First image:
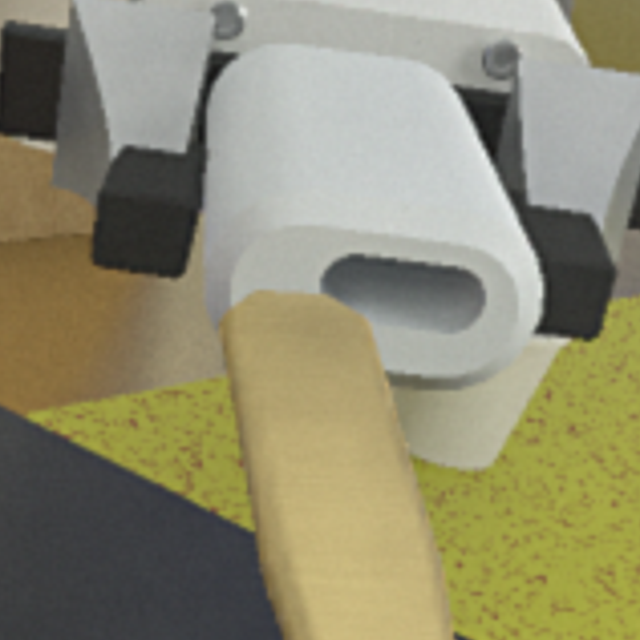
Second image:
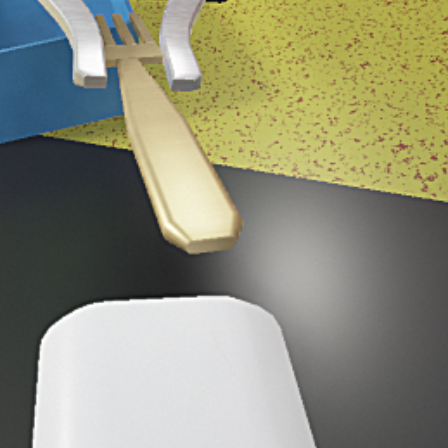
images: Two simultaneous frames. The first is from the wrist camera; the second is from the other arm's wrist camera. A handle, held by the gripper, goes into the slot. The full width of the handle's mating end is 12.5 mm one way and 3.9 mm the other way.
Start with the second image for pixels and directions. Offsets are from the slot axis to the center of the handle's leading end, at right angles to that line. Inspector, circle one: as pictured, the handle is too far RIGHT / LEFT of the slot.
Right
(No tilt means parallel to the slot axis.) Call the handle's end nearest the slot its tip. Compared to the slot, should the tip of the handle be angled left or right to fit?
Left.
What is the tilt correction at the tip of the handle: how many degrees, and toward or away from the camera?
9° away from the camera
